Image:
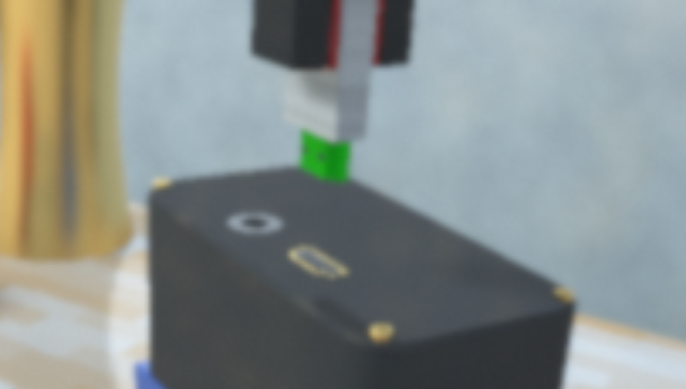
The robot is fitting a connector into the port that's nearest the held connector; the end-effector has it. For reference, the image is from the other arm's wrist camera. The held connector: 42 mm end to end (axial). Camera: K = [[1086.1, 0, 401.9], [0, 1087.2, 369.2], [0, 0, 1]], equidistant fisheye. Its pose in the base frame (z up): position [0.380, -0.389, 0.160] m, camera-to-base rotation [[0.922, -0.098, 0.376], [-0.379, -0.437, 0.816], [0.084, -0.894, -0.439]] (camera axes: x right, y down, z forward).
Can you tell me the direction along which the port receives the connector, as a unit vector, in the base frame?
[0.00, 0.00, -1.00]
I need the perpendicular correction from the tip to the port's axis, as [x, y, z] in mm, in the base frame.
[0.0, 0.0, 0.0]
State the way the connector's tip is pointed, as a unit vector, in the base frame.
[0.00, 0.00, -1.00]
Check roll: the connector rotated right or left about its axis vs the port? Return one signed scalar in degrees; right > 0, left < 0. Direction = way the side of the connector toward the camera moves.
0
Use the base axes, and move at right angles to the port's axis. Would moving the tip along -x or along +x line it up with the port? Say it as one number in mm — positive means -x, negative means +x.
0.0
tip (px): (321, 172)
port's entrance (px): (315, 262)
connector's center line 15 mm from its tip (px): (325, 100)
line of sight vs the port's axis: 69°
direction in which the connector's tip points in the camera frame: [-0.08, 0.89, 0.44]
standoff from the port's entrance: 19.3 mm
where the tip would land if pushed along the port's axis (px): (315, 262)
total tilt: 0°
